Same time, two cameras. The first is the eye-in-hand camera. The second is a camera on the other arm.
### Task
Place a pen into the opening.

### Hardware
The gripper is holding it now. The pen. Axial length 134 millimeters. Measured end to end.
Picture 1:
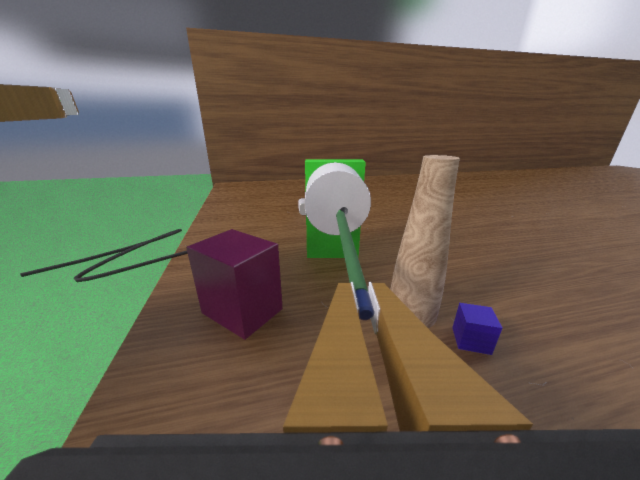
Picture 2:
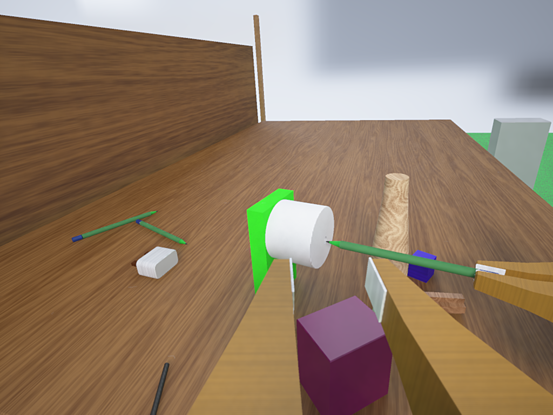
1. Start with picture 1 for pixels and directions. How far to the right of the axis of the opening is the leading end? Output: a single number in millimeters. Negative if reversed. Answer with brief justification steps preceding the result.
Leading end at [339, 210], opening at [343, 211]
Gap along the axis ≈ 2.4 mm
Pushed straight in, it lands at [338, 209]
Its miss has a component of 4.1 px to the left
Scale that way ≈ 1.15 px/mm
Offset = 4.1 / 1.15 = 3.6 mm
=> -3.6
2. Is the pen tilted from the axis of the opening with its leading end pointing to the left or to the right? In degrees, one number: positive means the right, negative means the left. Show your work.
Leading end at [339, 210]
50 mm back along its center line: [344, 232]
If it were straight, that would be at [344, 232]
The difference has a component of 0.0 px to the right
At about 1.45 px/mm, that's 0.0 / 1.45 = 0.0 mm
Its rear end leans asin(0.0 / 50) = 0° that way
=> 0
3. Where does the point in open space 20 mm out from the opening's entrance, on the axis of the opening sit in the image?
[346, 219]
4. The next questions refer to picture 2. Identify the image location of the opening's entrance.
[325, 240]
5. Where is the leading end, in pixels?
[325, 241]
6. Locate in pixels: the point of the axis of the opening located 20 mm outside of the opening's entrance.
[345, 245]
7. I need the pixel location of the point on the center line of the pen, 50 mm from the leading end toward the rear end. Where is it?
[381, 253]
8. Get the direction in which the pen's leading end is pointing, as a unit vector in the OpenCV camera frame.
[-0.87, -0.15, 0.46]
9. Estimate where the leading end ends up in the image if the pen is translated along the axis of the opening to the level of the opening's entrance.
[323, 240]
